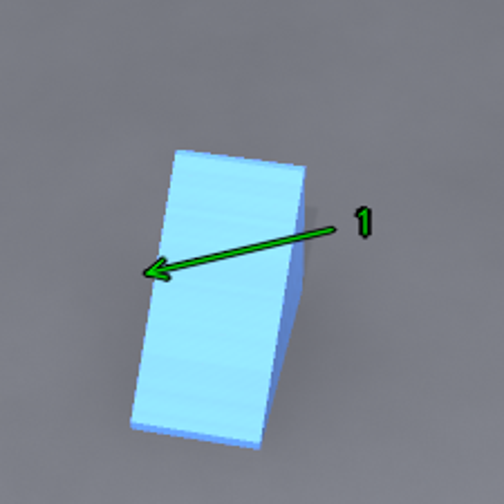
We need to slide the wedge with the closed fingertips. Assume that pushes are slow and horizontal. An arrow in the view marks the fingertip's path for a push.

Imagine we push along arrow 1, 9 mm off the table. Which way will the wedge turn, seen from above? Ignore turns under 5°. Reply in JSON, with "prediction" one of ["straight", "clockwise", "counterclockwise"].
{"prediction": "counterclockwise"}
